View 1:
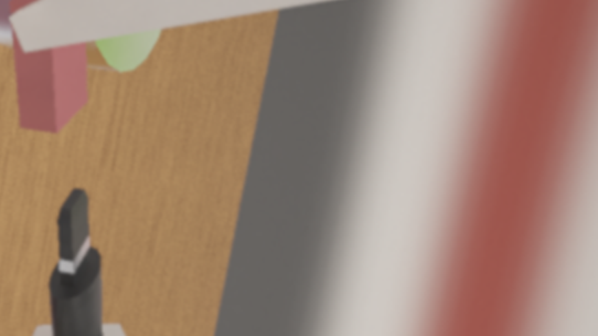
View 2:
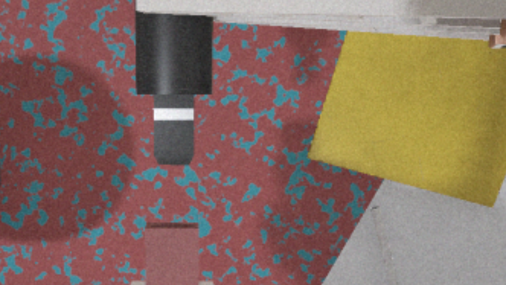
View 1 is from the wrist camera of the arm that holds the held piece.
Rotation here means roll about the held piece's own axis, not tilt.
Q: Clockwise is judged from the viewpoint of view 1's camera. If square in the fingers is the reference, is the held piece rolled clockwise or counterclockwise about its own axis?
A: clockwise
